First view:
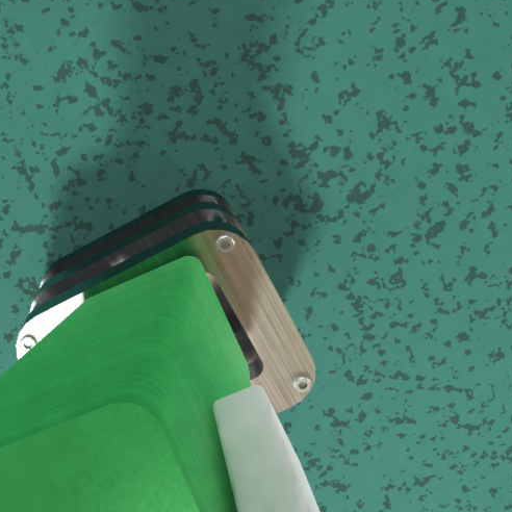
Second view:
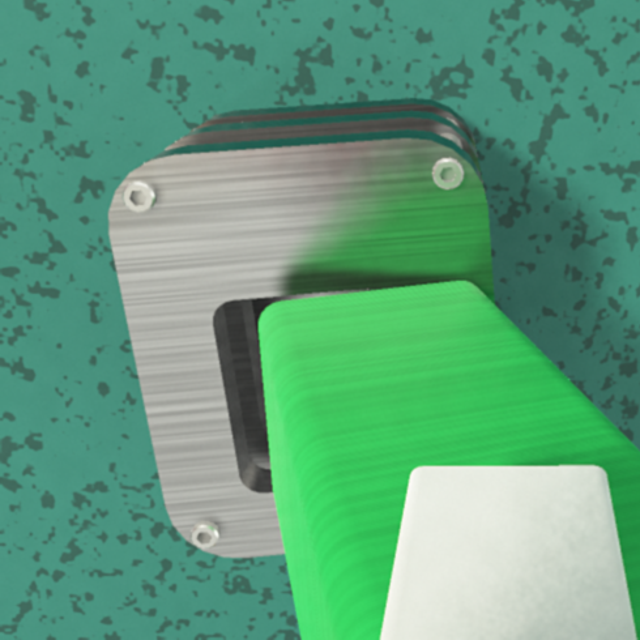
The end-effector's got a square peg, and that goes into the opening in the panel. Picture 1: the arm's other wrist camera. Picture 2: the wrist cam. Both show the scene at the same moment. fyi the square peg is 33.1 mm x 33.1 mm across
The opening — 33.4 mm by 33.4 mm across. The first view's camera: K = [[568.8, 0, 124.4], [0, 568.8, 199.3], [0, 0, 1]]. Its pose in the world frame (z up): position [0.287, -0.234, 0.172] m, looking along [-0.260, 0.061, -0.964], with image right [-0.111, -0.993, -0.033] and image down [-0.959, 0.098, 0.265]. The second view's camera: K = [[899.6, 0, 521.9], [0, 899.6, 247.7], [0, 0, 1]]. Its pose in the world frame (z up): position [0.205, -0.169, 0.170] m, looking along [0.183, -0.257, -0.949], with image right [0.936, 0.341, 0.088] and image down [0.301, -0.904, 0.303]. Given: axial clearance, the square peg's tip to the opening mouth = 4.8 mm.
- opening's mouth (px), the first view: [180, 349]
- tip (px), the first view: [162, 338]
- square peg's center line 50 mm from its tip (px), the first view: [130, 424]
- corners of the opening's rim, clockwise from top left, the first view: [92, 325], [208, 267], [268, 372], [155, 424]
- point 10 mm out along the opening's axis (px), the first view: [183, 370]
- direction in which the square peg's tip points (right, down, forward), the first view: [0.17, -0.04, 0.98]
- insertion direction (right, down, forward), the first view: [0.03, -0.26, 0.96]
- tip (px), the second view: [378, 393]
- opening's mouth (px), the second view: [334, 392]
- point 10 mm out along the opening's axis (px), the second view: [327, 423]
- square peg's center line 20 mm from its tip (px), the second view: [409, 455]
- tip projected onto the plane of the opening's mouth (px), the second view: [380, 379]
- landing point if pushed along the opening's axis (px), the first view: [162, 329]
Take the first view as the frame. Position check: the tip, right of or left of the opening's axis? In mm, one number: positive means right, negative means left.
-4
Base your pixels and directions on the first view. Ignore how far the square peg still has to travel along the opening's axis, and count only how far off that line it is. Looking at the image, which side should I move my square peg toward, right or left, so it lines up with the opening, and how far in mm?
Right, 4 mm
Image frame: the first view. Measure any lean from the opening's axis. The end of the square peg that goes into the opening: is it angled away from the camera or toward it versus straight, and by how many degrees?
Away from the camera, 14°
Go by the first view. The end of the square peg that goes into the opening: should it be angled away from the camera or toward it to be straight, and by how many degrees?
Toward the camera, 14°
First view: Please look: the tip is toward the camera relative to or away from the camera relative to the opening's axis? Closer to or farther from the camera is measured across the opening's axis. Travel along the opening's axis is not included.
toward
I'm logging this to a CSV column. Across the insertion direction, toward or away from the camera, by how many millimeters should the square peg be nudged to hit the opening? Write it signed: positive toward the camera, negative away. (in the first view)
-6
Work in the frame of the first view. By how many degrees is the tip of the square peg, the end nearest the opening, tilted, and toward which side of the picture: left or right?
7° to the right
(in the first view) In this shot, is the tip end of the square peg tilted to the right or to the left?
It's tilted to the right.
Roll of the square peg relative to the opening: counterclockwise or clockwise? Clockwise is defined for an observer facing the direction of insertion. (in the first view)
clockwise
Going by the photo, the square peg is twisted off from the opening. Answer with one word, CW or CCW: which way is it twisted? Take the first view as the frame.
CW
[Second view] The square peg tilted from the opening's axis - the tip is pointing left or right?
left
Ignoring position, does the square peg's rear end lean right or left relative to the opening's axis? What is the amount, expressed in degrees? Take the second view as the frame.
right, 14°
